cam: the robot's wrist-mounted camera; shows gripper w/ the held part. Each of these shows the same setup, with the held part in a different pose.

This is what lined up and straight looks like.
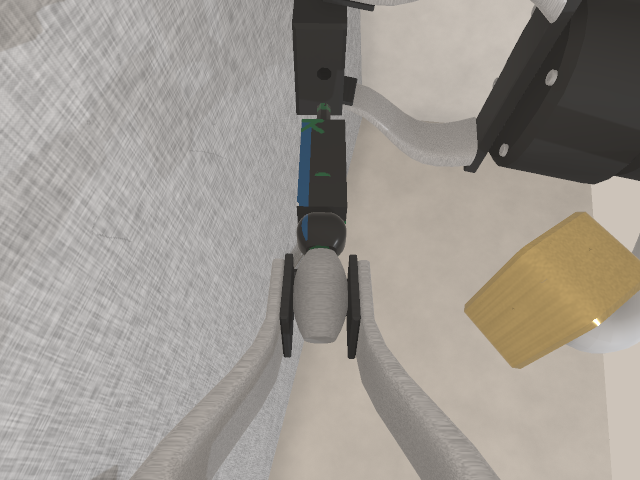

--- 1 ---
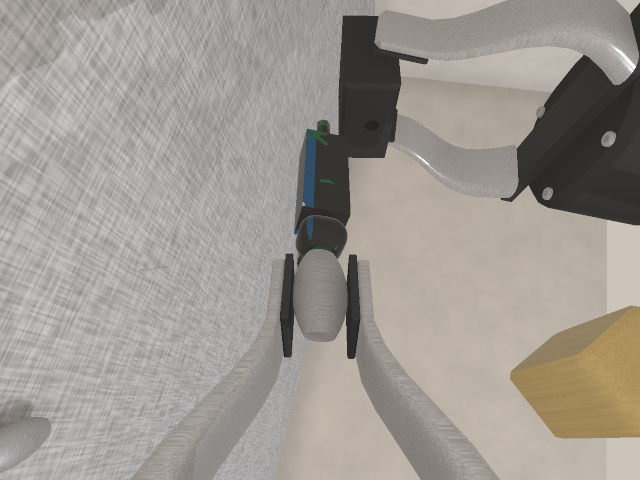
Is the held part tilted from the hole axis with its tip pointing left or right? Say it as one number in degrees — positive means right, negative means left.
-1
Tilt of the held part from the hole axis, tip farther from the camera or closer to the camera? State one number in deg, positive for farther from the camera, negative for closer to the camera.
13
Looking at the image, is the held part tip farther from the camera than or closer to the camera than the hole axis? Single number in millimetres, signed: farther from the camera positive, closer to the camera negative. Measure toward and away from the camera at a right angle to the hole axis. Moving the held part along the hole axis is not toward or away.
-2
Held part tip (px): (323, 124)
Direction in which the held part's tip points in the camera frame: [0.01, -0.76, 0.64]
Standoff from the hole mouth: 1 mm

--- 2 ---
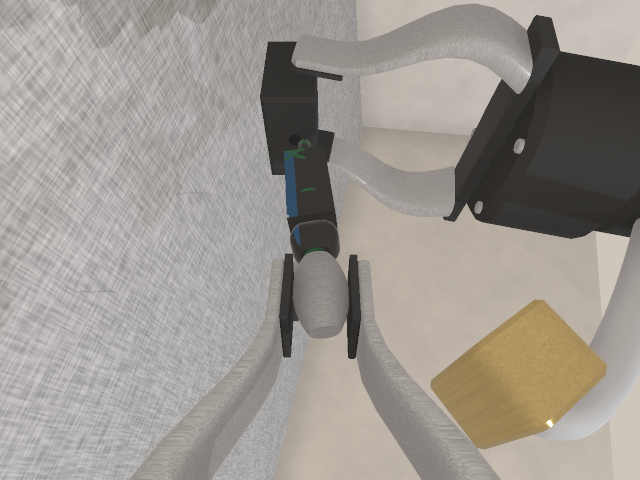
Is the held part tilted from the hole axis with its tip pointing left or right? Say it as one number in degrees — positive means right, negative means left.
-5
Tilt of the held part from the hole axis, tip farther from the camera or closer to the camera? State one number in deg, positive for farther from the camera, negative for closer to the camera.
13
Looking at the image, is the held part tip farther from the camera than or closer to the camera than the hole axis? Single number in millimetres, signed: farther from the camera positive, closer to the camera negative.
0
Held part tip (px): (304, 144)
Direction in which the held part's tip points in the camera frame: [-0.08, -0.68, 0.73]
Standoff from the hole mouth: 2 mm

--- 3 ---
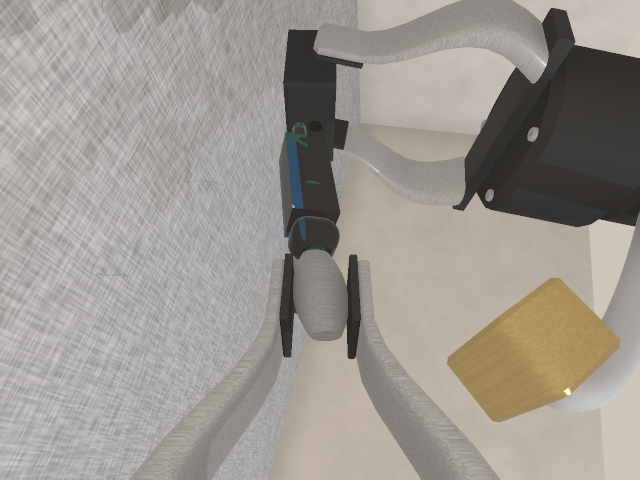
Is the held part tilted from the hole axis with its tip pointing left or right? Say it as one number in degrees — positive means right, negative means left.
-7
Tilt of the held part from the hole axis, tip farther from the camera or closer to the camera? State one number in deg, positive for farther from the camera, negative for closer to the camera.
7
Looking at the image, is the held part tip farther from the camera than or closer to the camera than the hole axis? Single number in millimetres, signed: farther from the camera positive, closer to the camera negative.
-7
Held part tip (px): (299, 127)
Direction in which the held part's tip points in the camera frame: [-0.11, -0.75, 0.65]
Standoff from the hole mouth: 9 mm

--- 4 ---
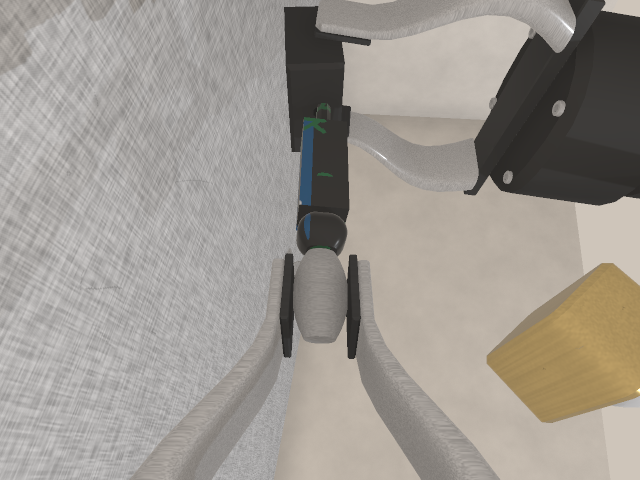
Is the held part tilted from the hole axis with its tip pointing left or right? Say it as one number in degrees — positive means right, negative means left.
4
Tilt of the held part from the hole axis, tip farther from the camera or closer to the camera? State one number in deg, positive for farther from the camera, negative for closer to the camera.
1
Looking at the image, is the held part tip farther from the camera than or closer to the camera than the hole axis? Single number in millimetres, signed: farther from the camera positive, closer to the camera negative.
-2
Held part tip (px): (323, 108)
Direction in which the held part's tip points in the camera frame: [0.02, -0.83, 0.56]
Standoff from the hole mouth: 0 mm

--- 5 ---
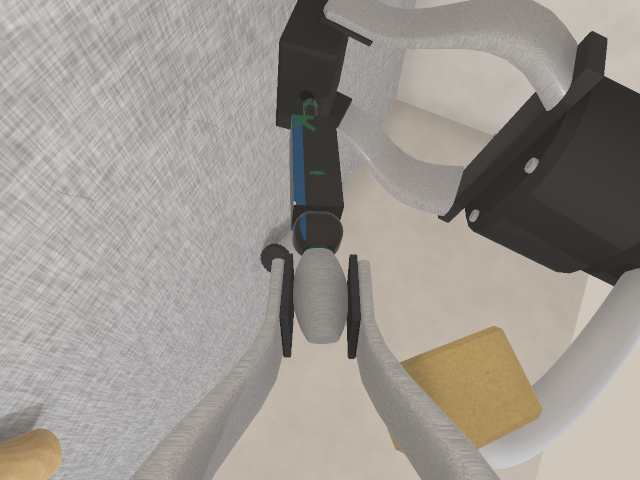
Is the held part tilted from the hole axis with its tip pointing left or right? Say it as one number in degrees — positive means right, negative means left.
-15
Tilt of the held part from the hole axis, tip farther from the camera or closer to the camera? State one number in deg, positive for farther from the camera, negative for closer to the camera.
8
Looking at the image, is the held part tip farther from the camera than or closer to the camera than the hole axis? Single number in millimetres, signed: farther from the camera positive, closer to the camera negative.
-3
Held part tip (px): (310, 103)
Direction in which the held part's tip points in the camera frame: [-0.05, -0.84, 0.54]
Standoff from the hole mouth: 5 mm

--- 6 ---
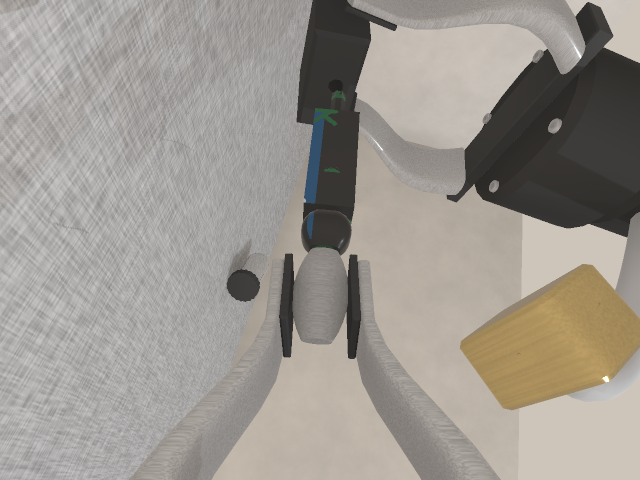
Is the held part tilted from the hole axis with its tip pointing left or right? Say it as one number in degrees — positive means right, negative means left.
4
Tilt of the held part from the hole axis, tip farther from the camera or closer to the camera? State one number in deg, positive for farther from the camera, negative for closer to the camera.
-4
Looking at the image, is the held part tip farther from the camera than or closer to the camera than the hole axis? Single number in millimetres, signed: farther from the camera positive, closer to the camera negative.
-3
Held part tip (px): (338, 95)
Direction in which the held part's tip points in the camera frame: [0.09, -0.87, 0.49]
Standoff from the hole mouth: 10 mm

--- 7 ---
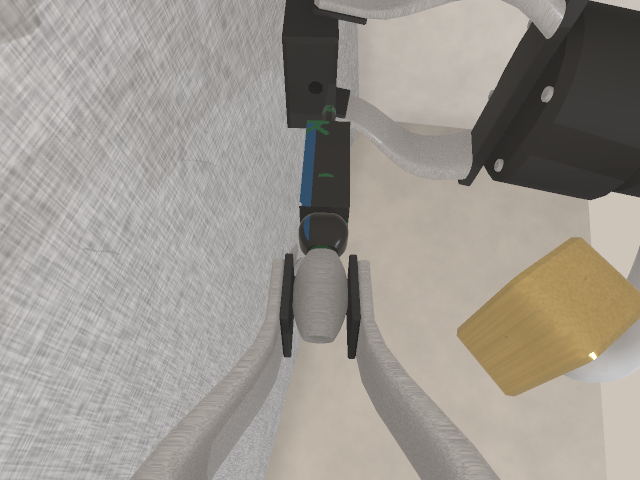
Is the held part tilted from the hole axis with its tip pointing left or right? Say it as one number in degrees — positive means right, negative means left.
2
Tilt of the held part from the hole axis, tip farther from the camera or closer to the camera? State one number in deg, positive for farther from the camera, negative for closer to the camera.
1
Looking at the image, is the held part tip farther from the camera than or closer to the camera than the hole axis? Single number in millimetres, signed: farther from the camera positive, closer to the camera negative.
0
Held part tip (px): (329, 110)
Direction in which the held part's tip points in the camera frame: [0.04, -0.82, 0.57]
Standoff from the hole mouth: 12 mm
